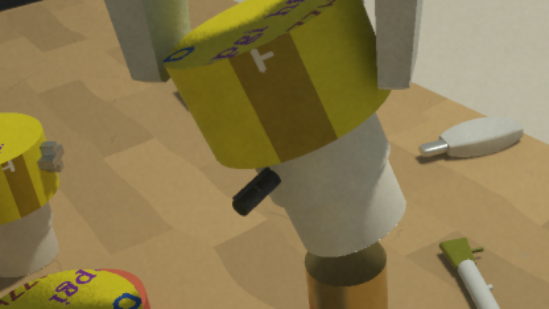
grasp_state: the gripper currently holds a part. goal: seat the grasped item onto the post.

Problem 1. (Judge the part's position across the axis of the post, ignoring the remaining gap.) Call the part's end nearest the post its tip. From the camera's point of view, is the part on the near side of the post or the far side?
The far side.
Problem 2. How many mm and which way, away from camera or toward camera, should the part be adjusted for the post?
1 mm toward the camera.
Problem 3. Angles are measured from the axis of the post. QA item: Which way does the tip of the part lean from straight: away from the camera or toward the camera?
The tip leans 6° toward the camera.
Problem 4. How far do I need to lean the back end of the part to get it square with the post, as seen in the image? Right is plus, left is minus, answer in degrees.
19°
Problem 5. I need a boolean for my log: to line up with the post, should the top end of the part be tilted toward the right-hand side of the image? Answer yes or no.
yes
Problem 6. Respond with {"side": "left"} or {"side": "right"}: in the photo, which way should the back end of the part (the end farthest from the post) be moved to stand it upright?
{"side": "right"}
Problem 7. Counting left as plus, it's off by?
-2 mm
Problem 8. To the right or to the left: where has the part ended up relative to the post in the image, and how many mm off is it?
To the right, 2 mm
